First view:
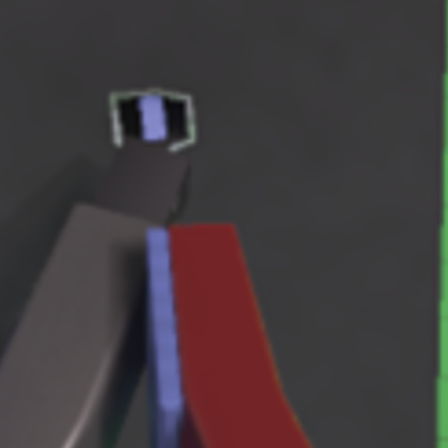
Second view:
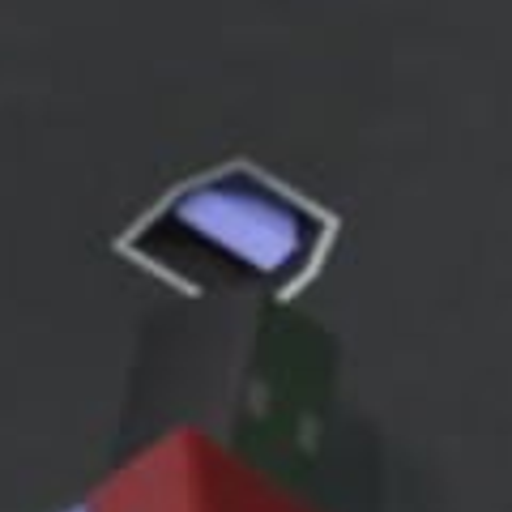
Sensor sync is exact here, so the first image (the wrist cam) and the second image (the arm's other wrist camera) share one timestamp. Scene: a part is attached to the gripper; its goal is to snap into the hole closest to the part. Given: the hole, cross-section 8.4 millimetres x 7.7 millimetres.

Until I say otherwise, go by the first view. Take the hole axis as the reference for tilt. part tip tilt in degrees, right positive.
21
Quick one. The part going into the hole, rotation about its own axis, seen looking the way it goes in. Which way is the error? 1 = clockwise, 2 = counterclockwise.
1
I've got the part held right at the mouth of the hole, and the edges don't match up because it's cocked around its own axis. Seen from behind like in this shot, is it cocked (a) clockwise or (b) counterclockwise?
a
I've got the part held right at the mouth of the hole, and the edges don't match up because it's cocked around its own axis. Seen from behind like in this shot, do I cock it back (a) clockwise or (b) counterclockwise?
b
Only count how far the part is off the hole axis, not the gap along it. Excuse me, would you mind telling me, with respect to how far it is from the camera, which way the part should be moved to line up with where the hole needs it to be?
Nearer the camera
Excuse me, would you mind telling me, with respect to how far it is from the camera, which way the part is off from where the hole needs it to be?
Too far from the camera
